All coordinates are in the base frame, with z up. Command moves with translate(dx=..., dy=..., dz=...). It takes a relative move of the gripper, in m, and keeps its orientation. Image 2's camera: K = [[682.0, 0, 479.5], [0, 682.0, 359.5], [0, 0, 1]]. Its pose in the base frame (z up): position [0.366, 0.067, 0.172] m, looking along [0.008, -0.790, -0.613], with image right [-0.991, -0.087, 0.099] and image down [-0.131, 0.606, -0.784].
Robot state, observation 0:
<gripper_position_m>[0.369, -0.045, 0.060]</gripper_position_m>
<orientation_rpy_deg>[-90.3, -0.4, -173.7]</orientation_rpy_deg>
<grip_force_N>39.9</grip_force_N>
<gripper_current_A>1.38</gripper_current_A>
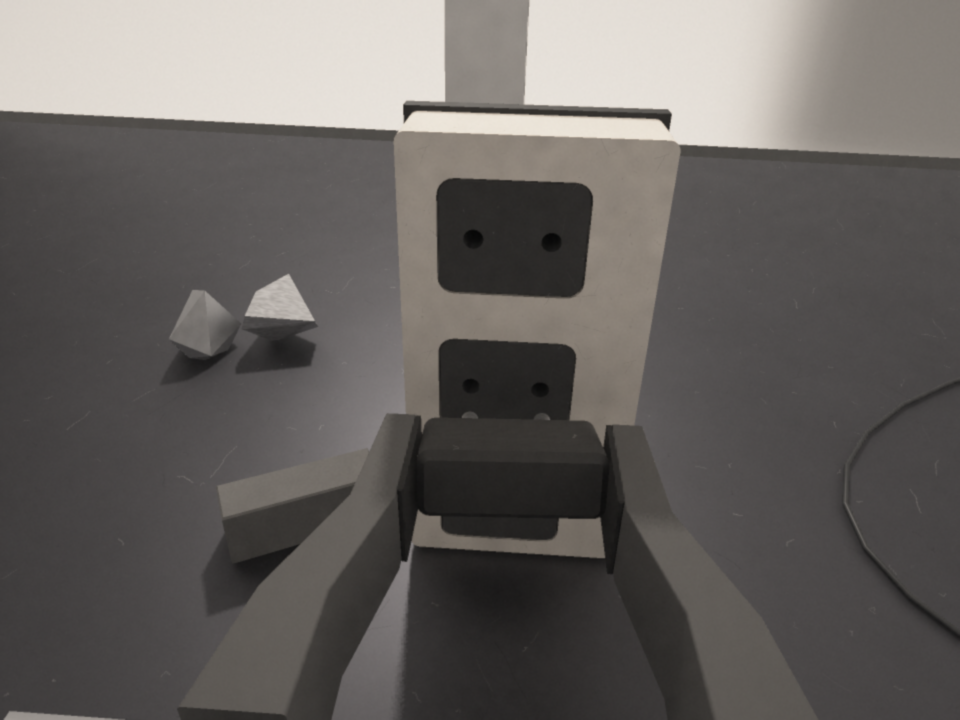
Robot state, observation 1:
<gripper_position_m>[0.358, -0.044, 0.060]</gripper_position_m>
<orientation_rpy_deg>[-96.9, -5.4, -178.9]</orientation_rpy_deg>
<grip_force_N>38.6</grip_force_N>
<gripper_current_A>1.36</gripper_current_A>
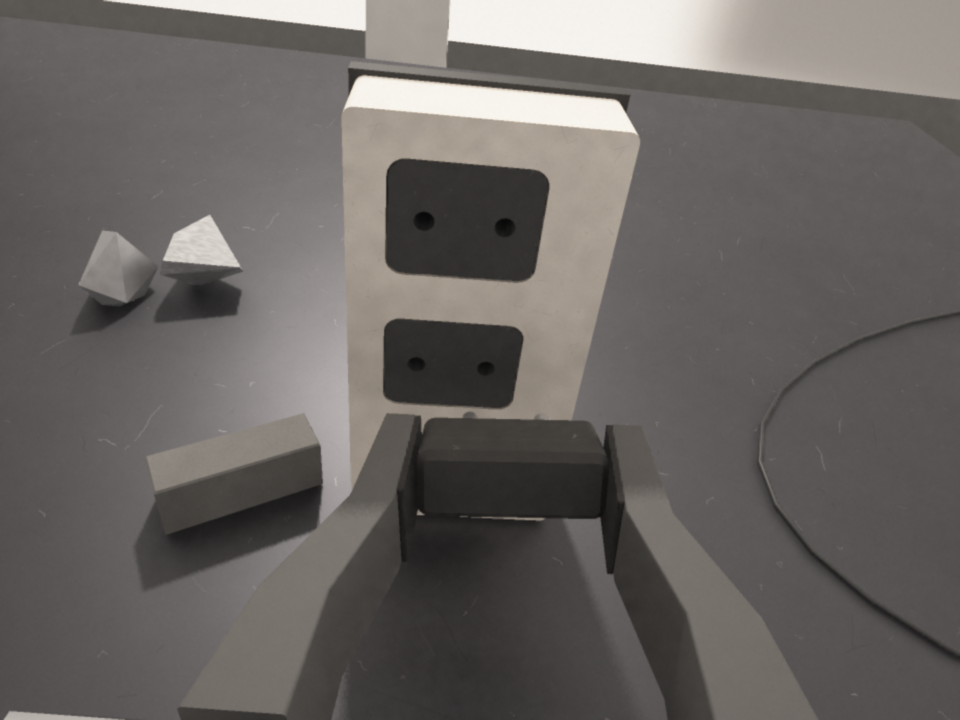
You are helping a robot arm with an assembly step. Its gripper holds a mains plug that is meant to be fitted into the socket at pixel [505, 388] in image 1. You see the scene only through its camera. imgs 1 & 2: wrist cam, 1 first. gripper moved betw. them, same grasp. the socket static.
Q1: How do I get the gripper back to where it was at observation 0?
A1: translate(dx=0.011, dy=-0.001, dz=0.000)
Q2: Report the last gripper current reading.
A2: 1.36 A
